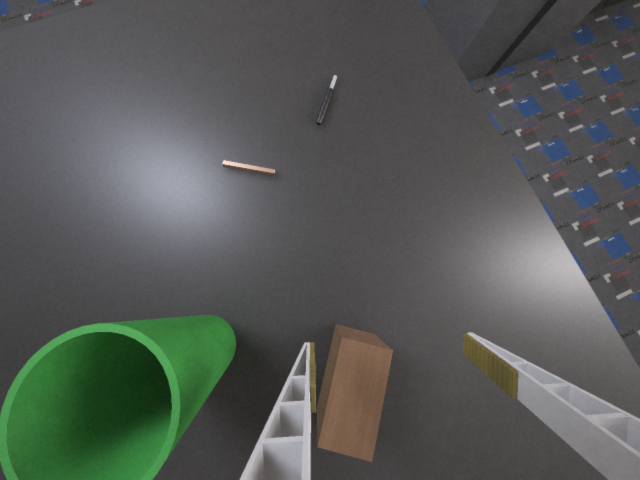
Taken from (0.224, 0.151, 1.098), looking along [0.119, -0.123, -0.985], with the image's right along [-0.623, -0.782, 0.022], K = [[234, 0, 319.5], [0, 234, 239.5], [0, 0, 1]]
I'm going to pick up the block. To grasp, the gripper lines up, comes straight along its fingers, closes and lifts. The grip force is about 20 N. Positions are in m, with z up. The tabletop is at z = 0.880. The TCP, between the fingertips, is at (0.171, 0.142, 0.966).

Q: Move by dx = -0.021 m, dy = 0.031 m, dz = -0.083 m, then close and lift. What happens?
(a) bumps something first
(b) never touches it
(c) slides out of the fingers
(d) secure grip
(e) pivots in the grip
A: d
